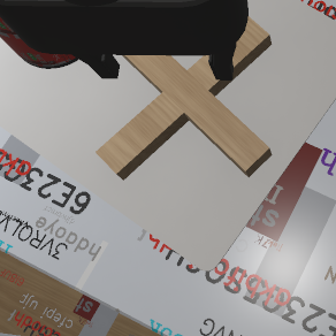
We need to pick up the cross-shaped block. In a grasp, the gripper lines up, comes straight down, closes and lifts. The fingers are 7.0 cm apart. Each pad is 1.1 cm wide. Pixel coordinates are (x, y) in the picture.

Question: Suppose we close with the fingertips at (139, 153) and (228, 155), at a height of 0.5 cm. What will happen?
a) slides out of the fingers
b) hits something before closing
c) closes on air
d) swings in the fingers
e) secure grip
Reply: b
